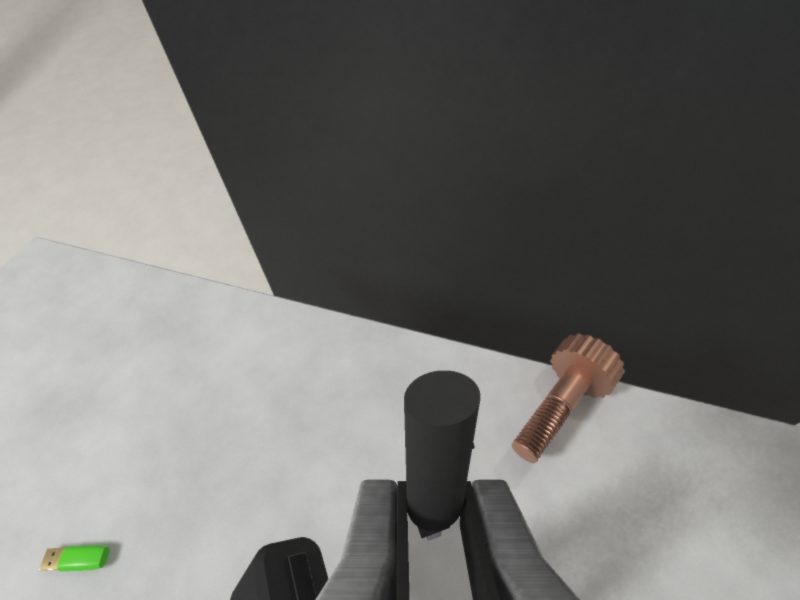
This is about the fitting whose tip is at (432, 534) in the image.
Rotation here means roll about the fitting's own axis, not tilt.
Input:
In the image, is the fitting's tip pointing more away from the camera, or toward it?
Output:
Away

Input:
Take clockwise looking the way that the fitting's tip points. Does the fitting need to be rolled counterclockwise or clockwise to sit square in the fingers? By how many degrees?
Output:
19 deg clockwise
